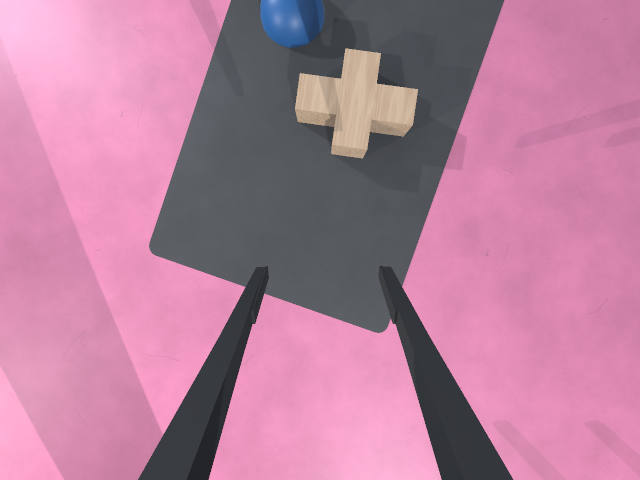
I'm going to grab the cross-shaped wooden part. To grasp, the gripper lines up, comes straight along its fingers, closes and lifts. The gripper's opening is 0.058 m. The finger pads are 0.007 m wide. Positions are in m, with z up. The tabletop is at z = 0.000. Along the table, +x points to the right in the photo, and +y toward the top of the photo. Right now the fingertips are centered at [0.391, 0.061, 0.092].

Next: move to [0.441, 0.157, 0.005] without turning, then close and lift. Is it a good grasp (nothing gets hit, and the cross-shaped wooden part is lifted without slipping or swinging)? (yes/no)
no

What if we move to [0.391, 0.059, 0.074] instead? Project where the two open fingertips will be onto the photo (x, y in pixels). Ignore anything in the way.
[274, 272] and [372, 271]

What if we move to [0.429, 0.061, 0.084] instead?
[339, 269] and [444, 269]
